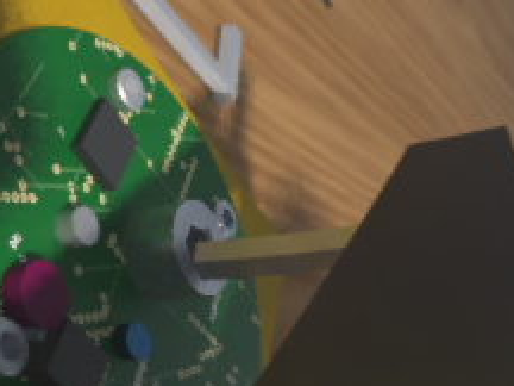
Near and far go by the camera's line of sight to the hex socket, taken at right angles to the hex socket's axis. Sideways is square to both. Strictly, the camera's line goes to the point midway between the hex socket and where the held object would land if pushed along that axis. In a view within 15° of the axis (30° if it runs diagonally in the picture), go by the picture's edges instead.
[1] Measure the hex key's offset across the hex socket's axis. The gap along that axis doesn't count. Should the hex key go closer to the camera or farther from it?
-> Farther
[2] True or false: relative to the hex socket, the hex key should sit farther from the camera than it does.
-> True
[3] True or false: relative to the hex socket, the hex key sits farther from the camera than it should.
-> False
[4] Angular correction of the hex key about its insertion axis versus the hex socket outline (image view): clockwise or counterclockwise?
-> clockwise
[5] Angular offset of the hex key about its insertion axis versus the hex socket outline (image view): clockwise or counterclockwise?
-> counterclockwise
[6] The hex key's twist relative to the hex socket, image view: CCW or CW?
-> CCW
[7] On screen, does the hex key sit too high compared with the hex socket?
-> No
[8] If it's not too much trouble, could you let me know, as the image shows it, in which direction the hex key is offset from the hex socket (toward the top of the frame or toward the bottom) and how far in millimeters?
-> Toward the bottom of the frame, 1.8 mm
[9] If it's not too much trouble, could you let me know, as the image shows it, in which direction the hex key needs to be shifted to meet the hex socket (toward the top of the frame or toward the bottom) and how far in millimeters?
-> Toward the top of the frame, 1.8 mm
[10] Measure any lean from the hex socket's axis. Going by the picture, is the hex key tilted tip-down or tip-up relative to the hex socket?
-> tip-up
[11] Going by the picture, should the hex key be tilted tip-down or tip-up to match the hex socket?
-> tip-down
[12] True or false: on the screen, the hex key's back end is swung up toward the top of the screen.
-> False
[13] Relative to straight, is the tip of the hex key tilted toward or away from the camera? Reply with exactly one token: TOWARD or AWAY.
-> TOWARD
